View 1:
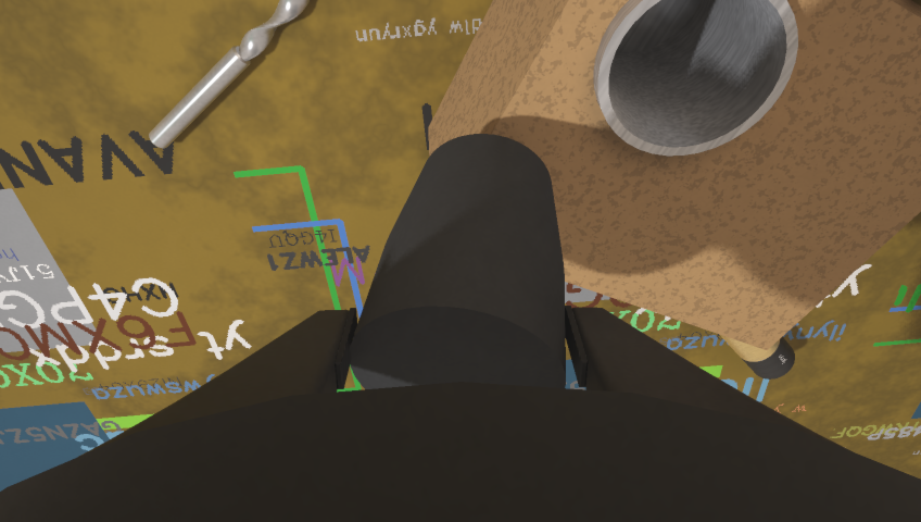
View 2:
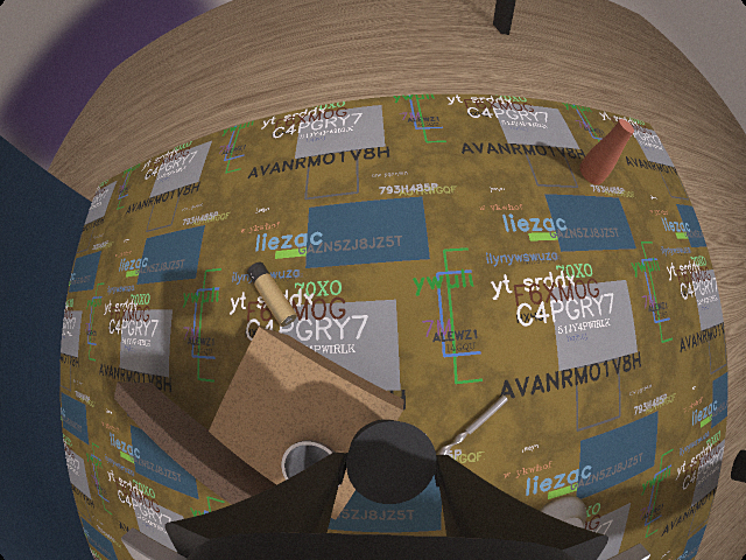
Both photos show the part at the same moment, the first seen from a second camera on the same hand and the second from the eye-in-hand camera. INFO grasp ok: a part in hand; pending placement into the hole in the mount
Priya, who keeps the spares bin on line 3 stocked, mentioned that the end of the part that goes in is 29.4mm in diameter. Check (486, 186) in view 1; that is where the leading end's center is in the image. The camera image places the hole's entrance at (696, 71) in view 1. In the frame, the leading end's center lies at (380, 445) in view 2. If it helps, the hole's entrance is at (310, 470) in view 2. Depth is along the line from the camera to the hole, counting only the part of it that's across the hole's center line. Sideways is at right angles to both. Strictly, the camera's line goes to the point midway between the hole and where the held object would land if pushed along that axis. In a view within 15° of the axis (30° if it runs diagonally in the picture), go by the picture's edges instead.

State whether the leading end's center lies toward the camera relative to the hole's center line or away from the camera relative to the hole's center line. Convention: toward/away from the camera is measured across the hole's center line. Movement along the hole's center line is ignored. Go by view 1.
Away

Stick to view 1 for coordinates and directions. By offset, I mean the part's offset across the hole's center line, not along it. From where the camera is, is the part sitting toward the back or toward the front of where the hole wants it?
back

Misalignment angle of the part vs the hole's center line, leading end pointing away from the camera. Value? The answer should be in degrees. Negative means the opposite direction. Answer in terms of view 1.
-2

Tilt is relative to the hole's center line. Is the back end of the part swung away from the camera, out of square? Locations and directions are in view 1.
Yes

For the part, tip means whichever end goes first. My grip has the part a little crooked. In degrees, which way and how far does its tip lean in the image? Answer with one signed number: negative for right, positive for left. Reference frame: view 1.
-13°

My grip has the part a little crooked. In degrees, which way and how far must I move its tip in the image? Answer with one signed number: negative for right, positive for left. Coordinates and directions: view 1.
13°
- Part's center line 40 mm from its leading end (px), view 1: (456, 371)
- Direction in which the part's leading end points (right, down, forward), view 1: [0.14, -0.74, 0.66]
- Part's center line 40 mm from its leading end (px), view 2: (392, 463)
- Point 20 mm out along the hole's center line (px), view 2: (297, 484)
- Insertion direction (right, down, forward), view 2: [0.12, 0.28, 0.95]
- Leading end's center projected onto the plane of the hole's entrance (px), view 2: (380, 443)
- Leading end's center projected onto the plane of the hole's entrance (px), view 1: (484, 174)

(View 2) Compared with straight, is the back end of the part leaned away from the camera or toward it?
Toward the camera

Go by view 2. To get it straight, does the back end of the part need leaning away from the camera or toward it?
Away from the camera
